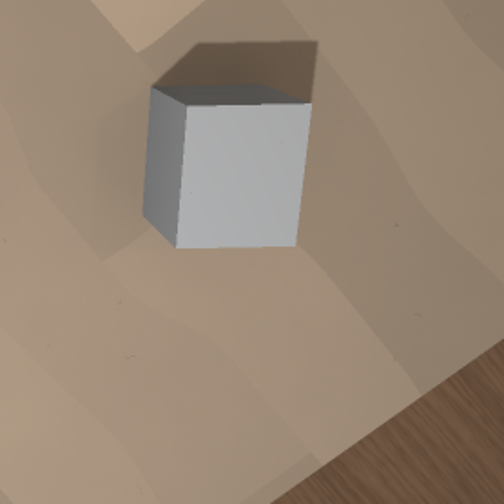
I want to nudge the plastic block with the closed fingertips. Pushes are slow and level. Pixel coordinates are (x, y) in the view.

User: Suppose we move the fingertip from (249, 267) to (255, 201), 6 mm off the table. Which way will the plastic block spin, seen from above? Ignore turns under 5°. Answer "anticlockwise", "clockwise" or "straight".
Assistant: anticlockwise
